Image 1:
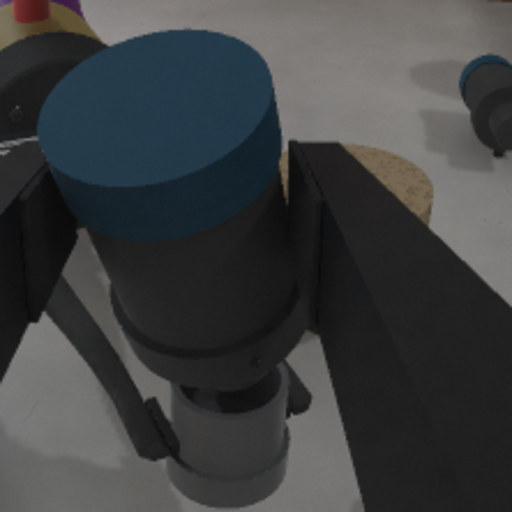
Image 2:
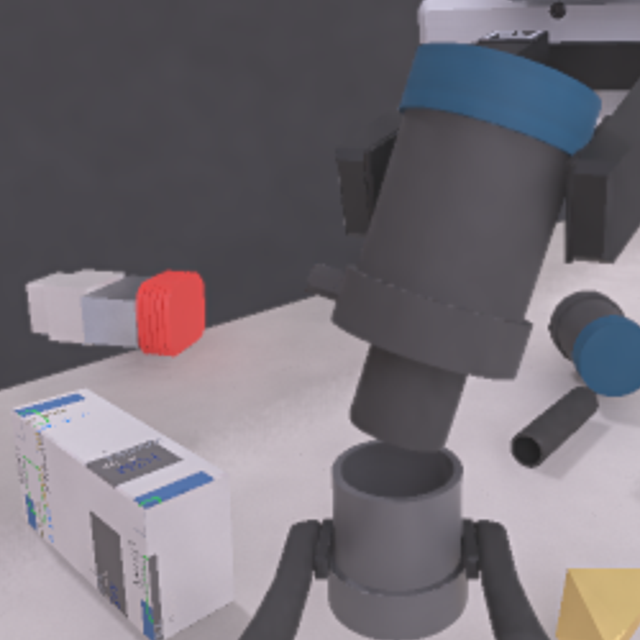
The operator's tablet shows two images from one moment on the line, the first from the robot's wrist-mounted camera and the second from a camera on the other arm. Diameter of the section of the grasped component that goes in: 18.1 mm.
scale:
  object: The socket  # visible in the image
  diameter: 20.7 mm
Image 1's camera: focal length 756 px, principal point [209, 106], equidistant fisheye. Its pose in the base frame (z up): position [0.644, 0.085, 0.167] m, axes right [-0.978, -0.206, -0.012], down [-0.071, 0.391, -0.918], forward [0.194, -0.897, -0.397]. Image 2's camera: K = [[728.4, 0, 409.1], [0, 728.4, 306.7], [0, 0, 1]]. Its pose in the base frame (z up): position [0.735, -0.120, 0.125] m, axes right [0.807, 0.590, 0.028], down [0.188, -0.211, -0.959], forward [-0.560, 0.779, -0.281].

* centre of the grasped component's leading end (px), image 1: [232, 352]
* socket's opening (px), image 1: [229, 377]
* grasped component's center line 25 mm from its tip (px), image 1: [207, 276]
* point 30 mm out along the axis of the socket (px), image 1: [234, 254]
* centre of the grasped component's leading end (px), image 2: [396, 431]
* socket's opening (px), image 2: [397, 467]
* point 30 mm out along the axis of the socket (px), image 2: [396, 308]
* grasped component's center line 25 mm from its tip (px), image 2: [438, 299]
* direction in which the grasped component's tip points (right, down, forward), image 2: [-0.30, 0.95, 0.10]
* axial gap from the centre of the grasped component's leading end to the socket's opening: 7 mm
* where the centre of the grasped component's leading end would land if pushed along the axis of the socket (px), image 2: [396, 466]
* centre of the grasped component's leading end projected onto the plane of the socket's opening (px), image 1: [231, 378]
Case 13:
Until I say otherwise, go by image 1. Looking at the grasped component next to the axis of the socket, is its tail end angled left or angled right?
left
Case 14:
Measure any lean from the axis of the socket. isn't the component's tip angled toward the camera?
no
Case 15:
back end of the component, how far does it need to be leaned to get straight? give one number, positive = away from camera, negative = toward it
+17.3°
